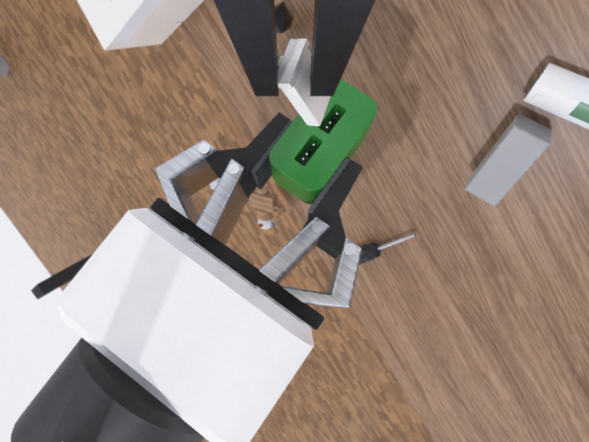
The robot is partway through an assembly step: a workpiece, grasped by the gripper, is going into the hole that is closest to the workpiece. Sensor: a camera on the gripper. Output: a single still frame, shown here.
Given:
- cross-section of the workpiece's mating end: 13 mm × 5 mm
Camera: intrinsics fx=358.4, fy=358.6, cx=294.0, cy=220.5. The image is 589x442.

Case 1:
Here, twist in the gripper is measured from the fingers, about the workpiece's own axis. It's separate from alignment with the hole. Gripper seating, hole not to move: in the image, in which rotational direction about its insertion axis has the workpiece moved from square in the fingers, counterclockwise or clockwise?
Clockwise
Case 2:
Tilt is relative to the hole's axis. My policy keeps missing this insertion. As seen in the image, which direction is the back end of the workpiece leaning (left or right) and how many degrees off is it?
Left, 26 degrees
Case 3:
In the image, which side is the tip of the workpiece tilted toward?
Right
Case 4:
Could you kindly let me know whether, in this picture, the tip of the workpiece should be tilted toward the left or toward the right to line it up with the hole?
The tip should be tilted toward the left.
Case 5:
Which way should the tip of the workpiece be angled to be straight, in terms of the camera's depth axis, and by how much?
Away from the camera, 4°
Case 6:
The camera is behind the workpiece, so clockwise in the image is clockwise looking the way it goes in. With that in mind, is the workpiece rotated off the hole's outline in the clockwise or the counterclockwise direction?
It's rotated off in the counterclockwise direction.
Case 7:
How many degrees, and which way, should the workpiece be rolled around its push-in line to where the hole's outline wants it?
16° clockwise.
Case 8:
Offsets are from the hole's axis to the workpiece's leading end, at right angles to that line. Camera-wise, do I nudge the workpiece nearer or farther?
nearer
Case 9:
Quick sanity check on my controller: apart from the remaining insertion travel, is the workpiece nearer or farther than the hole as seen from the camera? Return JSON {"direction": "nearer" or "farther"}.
{"direction": "farther"}
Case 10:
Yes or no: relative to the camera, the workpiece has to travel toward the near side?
Yes
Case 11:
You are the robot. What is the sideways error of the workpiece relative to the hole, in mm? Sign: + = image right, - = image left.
+2.4 mm
